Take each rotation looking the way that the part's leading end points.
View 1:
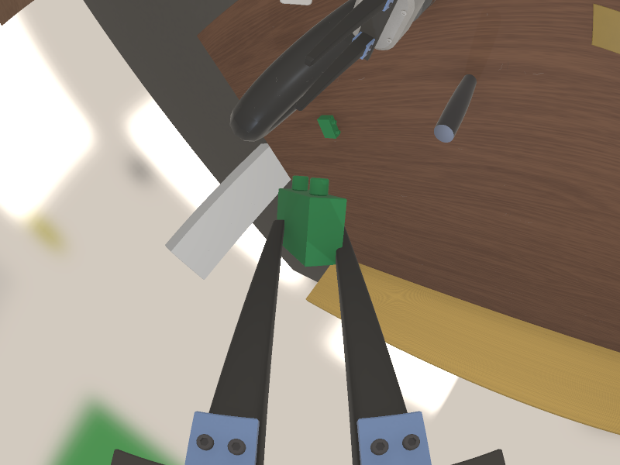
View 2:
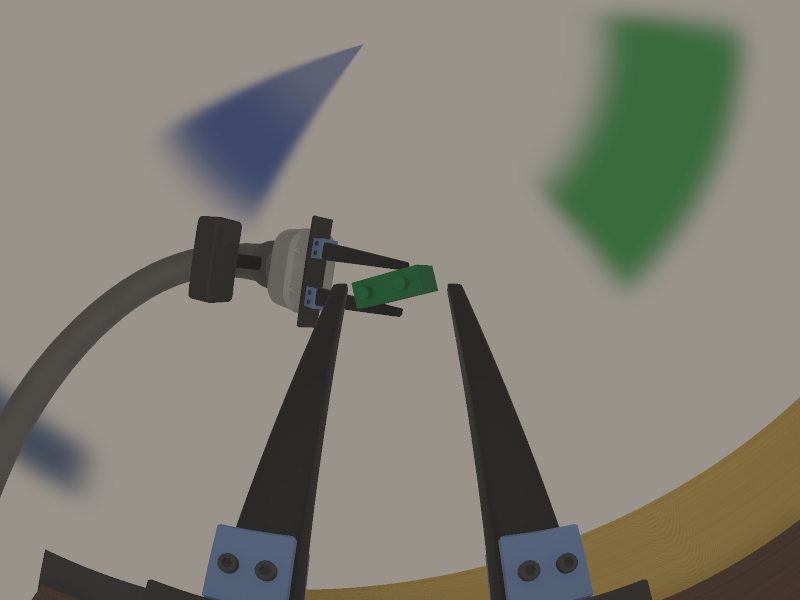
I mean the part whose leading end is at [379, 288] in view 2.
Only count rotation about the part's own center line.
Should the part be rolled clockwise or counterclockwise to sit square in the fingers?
counterclockwise
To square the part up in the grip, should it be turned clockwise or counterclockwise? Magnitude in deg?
counterclockwise, 22 degrees
